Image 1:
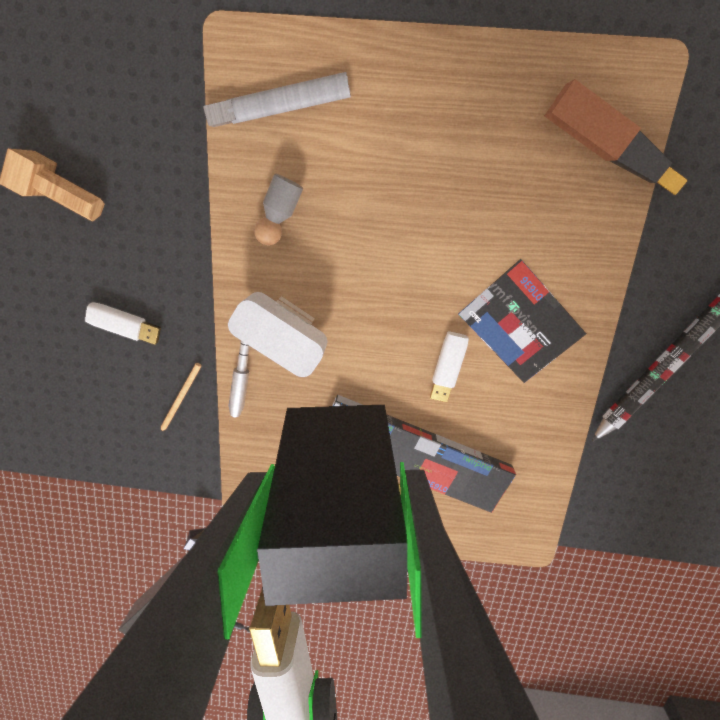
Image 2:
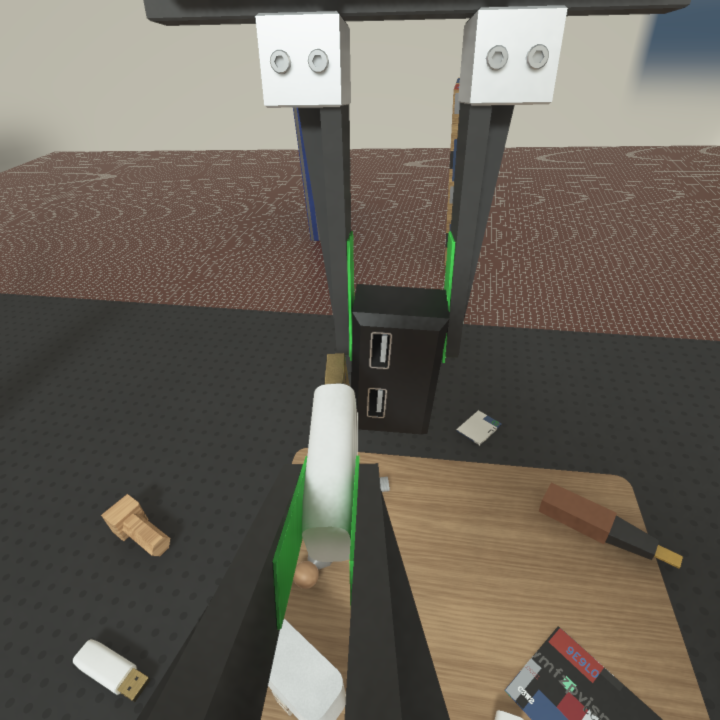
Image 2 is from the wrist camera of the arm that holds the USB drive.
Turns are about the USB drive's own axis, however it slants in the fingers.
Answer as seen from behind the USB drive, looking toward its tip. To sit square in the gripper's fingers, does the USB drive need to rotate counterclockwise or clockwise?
clockwise

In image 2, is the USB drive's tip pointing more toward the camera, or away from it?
away

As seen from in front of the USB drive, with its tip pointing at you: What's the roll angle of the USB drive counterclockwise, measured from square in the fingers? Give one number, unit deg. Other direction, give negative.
-3.9

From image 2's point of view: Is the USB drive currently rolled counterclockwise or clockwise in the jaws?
counterclockwise

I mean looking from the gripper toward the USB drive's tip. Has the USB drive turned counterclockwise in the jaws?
yes
